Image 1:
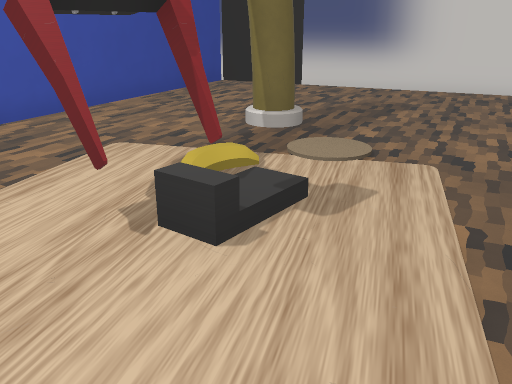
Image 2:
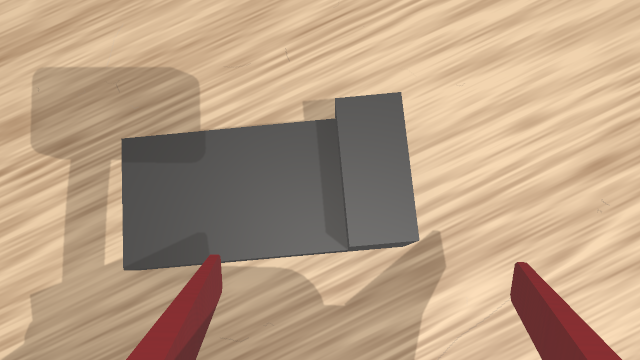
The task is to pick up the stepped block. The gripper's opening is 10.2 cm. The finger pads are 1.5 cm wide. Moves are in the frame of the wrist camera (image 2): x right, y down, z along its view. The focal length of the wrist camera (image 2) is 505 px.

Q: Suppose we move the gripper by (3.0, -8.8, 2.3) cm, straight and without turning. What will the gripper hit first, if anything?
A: Nothing

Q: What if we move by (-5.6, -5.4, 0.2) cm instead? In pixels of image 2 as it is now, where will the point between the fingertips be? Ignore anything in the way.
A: (206, 121)

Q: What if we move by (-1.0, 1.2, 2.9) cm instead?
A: (335, 292)

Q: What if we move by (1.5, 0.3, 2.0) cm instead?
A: (400, 273)

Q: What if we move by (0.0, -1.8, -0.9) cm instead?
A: (367, 226)

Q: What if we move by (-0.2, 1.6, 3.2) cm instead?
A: (352, 298)

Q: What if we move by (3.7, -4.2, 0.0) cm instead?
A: (470, 157)

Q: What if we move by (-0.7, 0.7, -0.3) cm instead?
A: (346, 297)
